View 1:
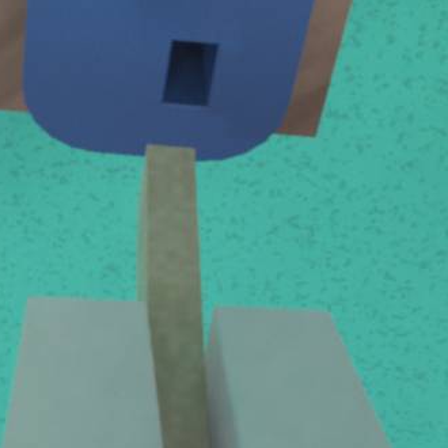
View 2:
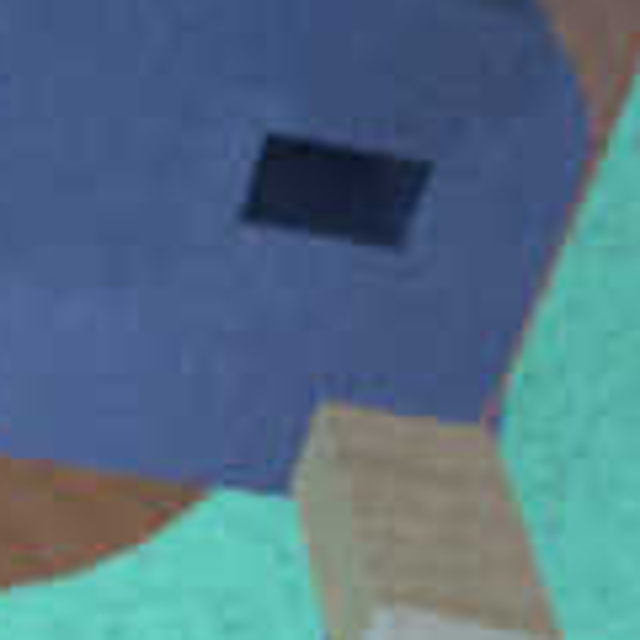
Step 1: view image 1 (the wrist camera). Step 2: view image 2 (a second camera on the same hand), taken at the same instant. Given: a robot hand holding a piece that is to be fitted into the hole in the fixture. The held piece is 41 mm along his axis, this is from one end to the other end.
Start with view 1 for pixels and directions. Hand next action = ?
Move the piece 3 mm to the right. Then push it straight in.
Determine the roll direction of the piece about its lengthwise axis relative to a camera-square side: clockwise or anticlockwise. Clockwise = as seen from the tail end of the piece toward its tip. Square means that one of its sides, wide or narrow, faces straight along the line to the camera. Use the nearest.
clockwise
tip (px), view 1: (165, 176)
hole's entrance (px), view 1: (190, 75)
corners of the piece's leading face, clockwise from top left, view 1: (146, 142), (194, 146), (183, 208), (137, 204)
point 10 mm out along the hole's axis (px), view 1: (192, 133)
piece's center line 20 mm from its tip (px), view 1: (168, 326)
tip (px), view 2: (389, 452)
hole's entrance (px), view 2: (335, 194)
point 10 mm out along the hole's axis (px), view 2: (372, 314)
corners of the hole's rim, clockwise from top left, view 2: (268, 134), (433, 166), (400, 252), (238, 222)
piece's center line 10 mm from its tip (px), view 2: (433, 600)
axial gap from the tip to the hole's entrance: 16 mm
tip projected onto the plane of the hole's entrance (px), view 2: (329, 246)
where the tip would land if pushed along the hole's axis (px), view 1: (163, 77)
